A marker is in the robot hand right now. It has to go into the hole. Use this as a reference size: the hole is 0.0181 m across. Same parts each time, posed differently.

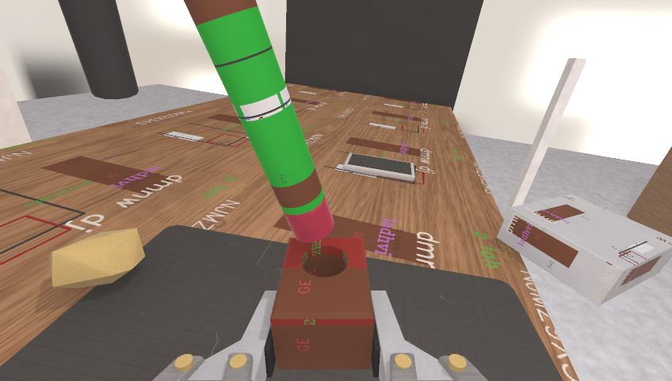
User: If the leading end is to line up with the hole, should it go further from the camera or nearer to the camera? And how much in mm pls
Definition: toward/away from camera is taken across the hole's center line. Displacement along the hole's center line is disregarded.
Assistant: 8.3 mm nearer

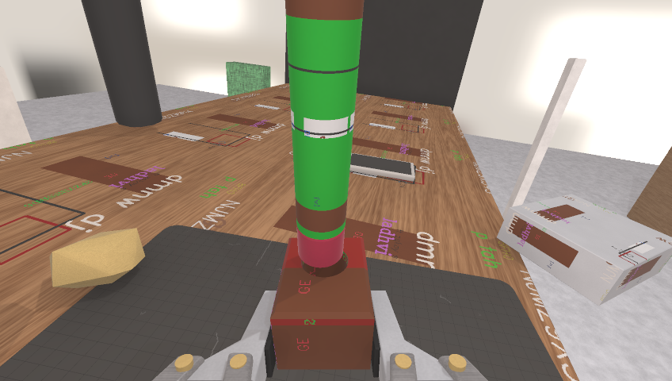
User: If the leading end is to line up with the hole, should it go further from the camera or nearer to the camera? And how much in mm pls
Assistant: 2.0 mm further

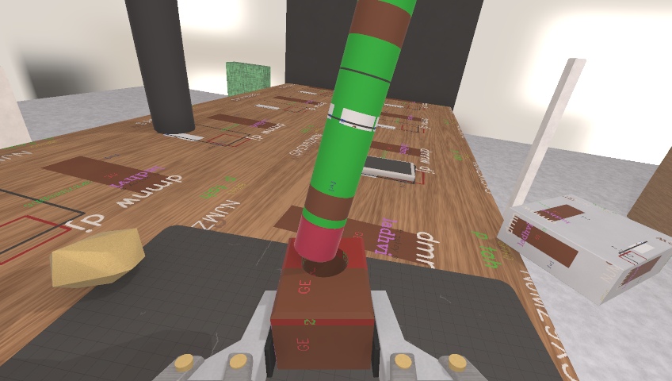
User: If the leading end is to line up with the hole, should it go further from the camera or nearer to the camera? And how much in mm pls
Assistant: 2.4 mm nearer
